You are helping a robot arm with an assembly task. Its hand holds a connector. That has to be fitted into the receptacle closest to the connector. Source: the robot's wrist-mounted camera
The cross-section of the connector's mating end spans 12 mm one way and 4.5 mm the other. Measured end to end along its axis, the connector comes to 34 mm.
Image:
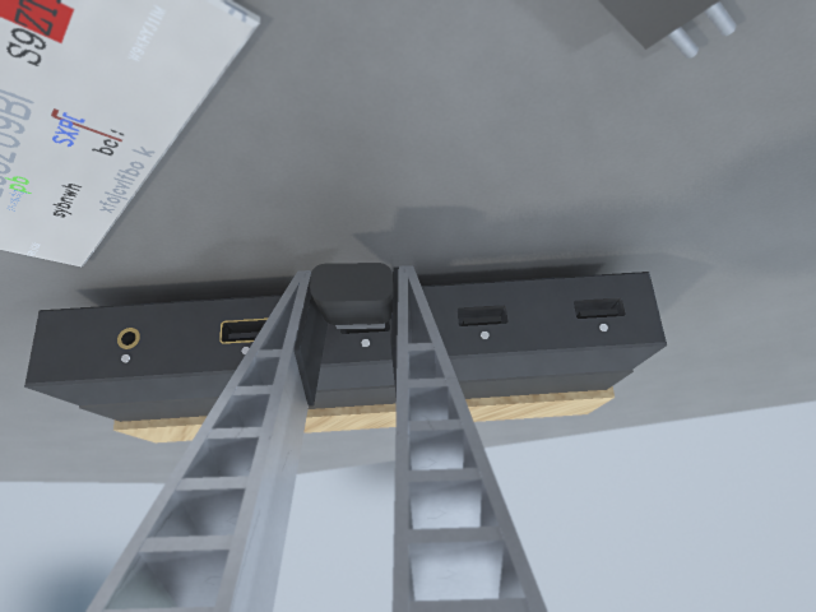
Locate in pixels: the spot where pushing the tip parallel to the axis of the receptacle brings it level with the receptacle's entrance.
[361, 323]
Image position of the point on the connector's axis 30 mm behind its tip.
[352, 287]
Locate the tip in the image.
[360, 320]
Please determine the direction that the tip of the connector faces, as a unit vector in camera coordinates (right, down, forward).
[-0.03, 0.24, 0.97]
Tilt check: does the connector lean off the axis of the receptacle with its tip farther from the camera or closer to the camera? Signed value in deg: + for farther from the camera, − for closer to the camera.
7.7
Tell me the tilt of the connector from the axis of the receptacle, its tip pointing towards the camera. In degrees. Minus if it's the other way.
-7.7
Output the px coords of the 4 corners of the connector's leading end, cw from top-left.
[336, 311], [384, 310], [385, 328], [336, 329]
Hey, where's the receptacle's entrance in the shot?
[365, 323]
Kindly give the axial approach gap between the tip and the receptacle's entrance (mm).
2.5 mm
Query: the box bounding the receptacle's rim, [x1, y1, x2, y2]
[340, 312, 390, 334]
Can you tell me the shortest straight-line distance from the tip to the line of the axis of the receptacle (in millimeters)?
0.8 mm
